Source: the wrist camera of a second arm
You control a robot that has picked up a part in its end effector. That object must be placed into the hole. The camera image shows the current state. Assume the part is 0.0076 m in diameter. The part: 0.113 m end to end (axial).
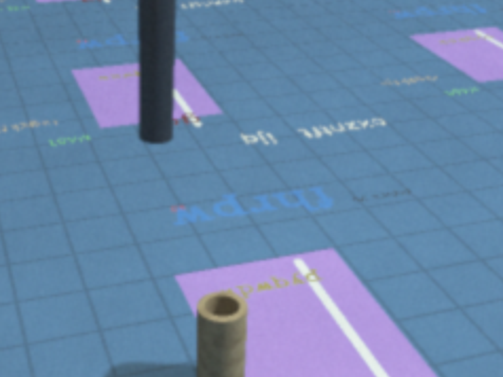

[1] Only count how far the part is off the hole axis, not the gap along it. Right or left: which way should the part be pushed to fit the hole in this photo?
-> It should be pushed to the right.

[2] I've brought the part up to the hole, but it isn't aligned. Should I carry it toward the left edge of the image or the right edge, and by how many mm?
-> The right edge, 15.5 mm

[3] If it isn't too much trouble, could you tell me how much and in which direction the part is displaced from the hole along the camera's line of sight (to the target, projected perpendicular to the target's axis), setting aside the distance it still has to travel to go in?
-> 6.1 mm toward the camera

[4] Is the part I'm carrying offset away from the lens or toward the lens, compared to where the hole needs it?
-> It's offset toward the lens.

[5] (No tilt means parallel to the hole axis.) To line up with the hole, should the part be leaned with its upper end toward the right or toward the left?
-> Its upper end should be leaned toward the left.

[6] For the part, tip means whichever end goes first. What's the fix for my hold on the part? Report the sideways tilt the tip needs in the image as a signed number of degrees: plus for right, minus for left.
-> 2°
